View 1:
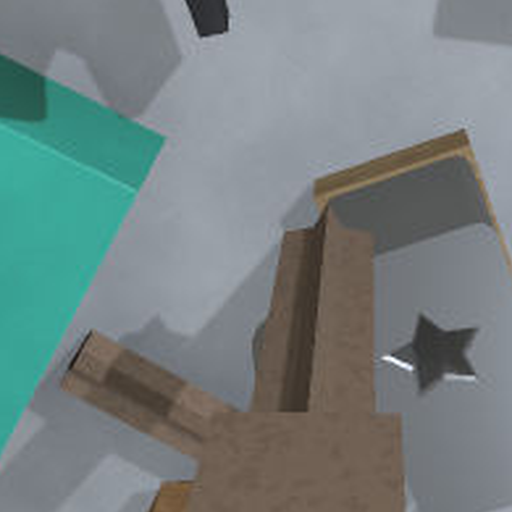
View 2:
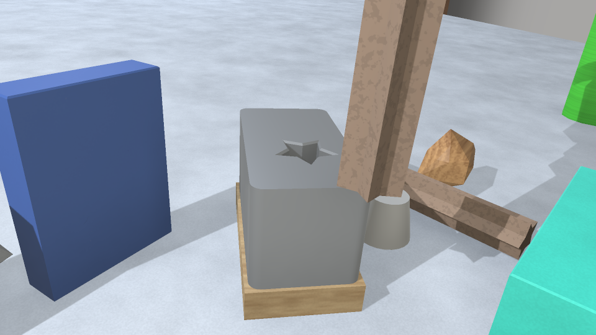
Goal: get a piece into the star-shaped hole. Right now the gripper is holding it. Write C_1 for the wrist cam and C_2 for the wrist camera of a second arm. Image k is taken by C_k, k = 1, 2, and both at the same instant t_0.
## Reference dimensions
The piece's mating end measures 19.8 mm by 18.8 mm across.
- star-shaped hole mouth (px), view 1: (435, 355)
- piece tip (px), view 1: (328, 245)
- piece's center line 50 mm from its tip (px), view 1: (316, 383)
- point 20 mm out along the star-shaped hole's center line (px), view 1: (444, 408)
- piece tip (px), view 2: (369, 186)
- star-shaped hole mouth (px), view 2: (305, 150)
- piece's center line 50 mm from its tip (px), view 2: (400, 19)
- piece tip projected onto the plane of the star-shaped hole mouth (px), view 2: (366, 200)
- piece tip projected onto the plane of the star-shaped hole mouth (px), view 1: (328, 235)
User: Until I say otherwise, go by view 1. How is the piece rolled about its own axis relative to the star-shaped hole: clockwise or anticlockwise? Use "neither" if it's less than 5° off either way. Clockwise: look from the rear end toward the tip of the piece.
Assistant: clockwise
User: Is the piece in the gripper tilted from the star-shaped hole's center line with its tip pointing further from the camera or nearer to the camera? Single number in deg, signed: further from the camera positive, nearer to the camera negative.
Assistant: 0
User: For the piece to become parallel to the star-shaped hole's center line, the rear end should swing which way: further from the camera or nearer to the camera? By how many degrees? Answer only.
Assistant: 0°
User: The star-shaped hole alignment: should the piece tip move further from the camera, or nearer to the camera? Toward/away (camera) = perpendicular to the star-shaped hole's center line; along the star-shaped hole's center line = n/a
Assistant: further
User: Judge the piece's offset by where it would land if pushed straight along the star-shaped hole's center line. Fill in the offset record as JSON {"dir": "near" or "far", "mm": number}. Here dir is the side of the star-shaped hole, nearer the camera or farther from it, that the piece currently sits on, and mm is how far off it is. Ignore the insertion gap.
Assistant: {"dir": "near", "mm": 35}
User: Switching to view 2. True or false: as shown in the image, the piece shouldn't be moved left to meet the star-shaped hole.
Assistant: False
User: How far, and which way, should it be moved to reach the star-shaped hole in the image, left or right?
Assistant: 23 mm left
